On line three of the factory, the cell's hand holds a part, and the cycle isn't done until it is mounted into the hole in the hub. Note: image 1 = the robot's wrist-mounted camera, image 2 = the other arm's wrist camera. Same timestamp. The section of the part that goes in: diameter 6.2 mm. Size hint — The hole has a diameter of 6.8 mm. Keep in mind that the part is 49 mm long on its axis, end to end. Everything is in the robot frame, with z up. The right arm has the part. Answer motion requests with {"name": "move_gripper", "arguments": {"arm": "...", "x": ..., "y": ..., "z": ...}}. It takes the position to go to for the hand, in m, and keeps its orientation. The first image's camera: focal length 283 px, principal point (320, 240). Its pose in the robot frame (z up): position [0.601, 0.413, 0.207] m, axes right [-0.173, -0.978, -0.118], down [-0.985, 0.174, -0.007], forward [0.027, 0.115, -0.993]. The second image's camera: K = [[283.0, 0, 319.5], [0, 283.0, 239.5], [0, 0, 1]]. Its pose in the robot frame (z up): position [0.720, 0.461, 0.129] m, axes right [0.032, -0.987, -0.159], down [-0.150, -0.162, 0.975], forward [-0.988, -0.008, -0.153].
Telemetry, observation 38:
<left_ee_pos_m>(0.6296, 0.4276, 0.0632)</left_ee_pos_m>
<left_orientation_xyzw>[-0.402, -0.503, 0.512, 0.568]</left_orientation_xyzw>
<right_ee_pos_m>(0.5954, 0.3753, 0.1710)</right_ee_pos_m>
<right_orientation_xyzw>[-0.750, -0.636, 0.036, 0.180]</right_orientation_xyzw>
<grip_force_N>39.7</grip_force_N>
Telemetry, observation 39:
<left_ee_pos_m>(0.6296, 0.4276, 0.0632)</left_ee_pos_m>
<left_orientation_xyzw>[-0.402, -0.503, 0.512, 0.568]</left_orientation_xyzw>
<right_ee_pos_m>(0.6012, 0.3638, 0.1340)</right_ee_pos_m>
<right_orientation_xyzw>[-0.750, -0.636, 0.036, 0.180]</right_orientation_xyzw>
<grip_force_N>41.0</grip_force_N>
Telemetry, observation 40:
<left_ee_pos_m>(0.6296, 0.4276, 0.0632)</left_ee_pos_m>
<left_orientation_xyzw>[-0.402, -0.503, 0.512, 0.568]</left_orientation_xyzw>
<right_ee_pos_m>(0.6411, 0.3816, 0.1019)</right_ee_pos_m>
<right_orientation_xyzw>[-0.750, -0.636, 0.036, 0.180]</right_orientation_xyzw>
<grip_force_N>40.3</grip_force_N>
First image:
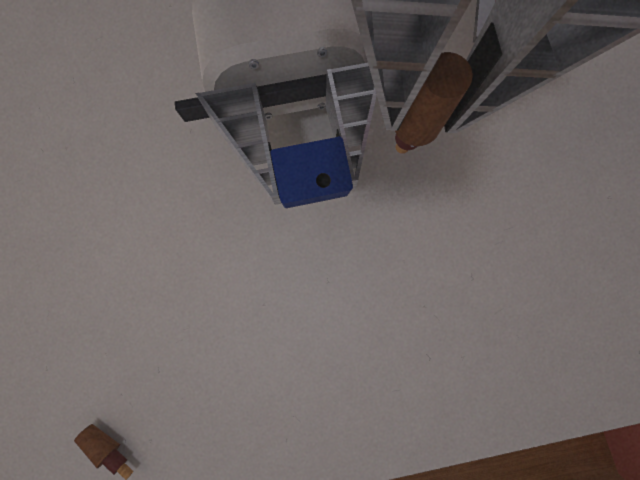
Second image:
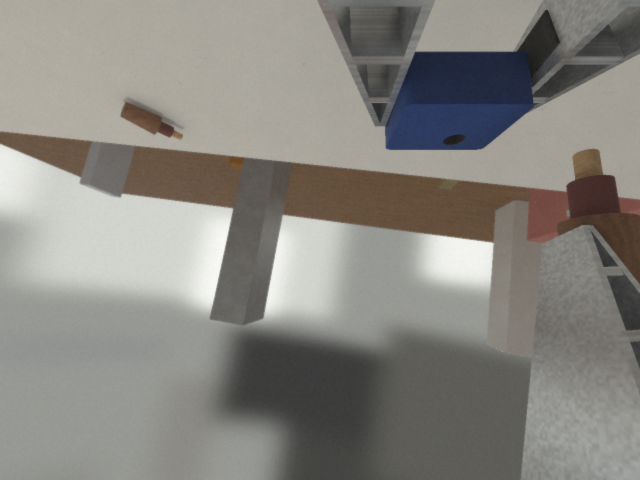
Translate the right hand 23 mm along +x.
{"name": "move_gripper", "arguments": {"arm": "right", "x": 0.6641, "y": 0.3816, "z": 0.1019}}

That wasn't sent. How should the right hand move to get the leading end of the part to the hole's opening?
{"name": "move_gripper", "arguments": {"arm": "right", "x": 0.6338, "y": 0.4195, "z": 0.1001}}
